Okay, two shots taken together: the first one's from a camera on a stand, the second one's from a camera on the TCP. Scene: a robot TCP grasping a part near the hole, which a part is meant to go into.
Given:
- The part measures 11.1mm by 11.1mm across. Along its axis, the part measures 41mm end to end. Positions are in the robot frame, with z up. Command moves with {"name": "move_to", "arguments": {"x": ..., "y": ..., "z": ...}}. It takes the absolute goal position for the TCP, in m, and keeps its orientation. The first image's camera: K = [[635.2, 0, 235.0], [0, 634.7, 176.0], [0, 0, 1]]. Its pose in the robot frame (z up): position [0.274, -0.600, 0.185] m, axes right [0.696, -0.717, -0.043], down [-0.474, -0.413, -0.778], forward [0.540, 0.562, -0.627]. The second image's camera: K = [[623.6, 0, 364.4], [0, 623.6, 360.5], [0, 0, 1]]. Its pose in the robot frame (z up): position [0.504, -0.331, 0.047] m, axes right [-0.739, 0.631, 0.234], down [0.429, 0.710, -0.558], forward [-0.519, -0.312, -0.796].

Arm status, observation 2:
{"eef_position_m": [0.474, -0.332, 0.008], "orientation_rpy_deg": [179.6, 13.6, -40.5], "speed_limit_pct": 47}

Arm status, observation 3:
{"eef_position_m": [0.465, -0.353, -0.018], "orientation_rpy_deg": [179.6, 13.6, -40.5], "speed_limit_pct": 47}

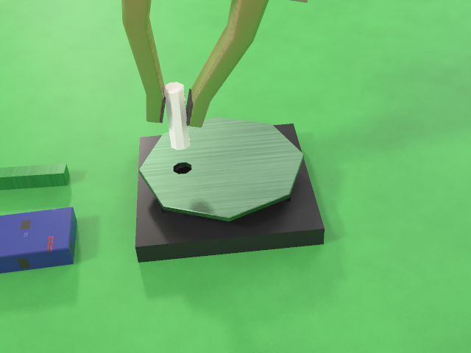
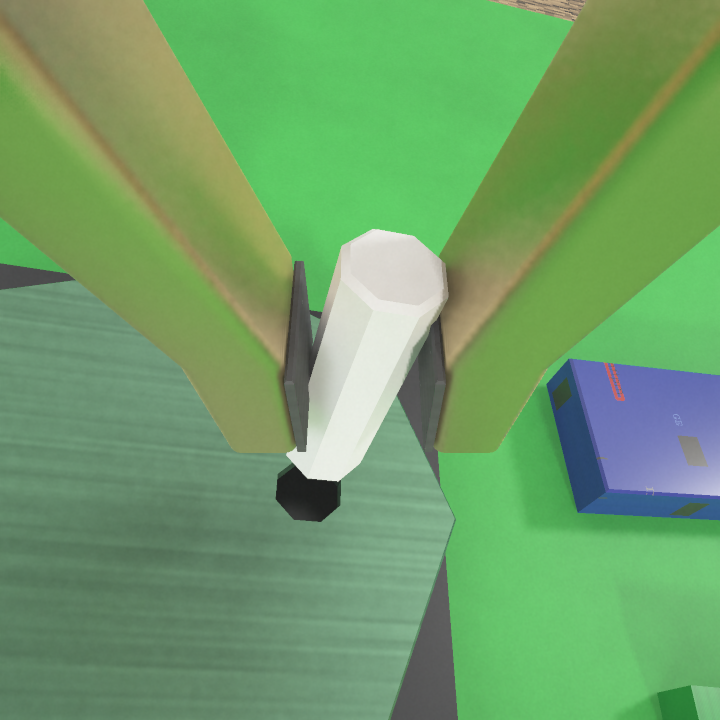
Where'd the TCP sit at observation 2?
[0.474, -0.332, 0.008]
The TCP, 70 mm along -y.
{"name": "move_to", "arguments": {"x": 0.465, "y": -0.423, "z": -0.018}}
